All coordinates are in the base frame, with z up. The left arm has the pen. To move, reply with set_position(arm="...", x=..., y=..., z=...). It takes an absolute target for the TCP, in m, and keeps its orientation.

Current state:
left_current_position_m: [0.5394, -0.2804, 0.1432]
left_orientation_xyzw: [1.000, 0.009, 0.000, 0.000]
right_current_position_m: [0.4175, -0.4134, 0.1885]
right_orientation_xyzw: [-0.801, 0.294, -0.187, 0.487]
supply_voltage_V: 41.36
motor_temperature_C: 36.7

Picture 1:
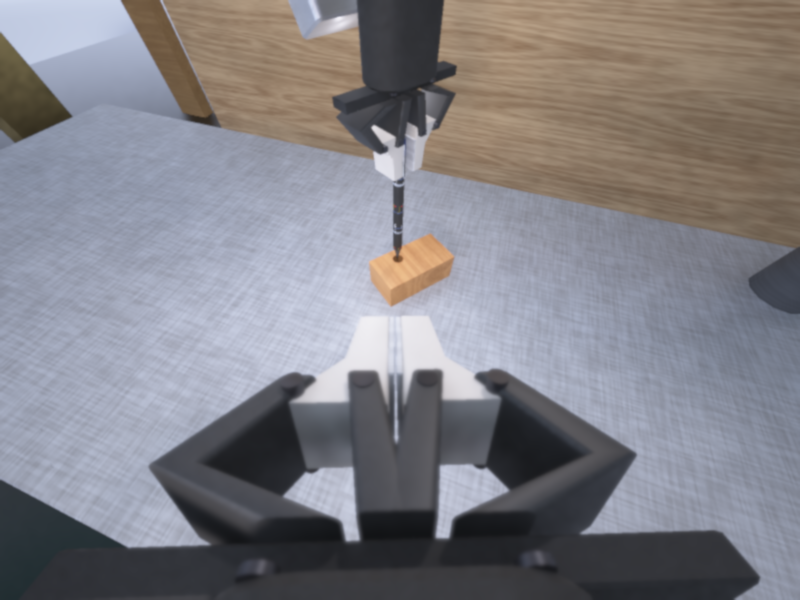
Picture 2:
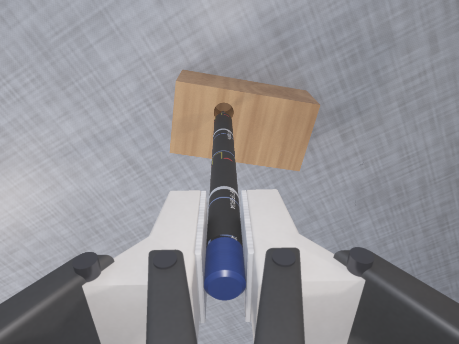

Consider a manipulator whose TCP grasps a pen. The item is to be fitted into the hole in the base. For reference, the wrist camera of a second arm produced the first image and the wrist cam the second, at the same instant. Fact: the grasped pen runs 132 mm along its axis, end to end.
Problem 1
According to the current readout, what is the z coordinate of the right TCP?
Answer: 0.1885
